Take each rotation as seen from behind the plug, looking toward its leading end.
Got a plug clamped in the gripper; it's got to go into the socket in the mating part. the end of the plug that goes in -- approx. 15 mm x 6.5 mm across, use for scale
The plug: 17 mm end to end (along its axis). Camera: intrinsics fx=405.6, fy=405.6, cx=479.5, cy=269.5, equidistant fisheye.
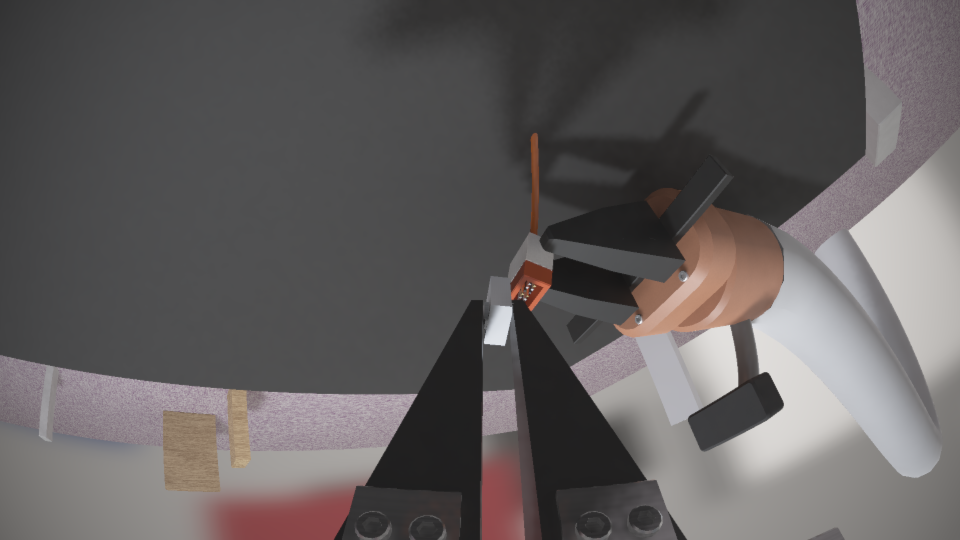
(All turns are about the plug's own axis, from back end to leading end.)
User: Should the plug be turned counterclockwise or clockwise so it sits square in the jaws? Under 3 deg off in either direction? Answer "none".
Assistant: Counterclockwise
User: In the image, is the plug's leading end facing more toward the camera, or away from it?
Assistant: Away
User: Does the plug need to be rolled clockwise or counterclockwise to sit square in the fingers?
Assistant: Counterclockwise
